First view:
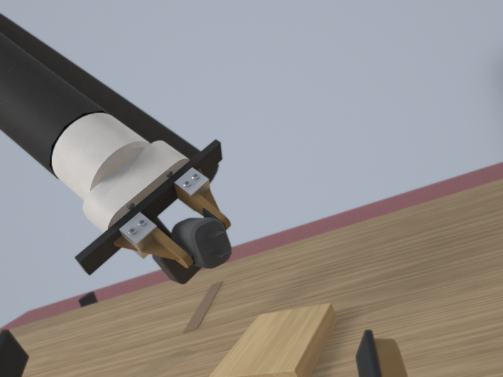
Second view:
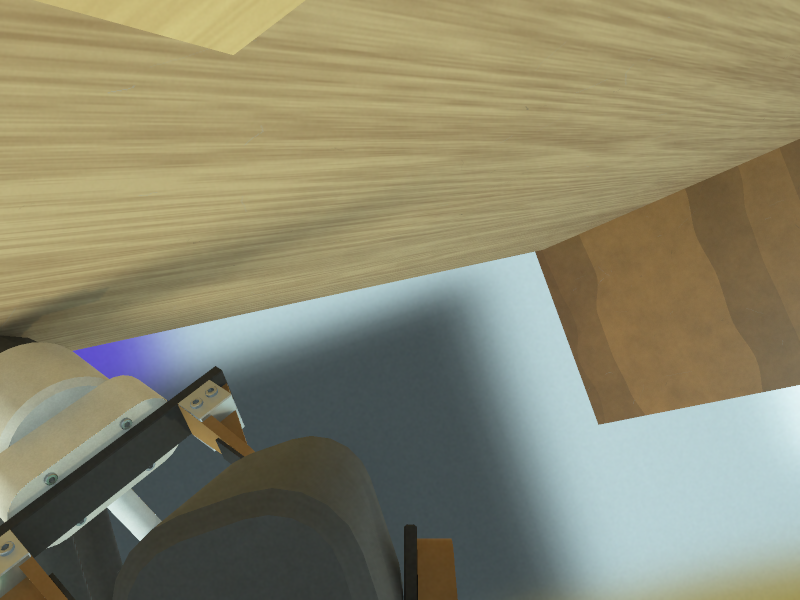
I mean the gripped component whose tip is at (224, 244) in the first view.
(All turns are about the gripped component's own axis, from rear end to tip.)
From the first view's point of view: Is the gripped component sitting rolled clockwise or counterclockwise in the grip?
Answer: Clockwise

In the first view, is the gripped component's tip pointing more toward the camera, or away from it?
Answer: Toward

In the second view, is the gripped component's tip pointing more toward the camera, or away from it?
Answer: Away

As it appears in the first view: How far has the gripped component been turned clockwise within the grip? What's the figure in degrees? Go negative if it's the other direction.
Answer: 18.9
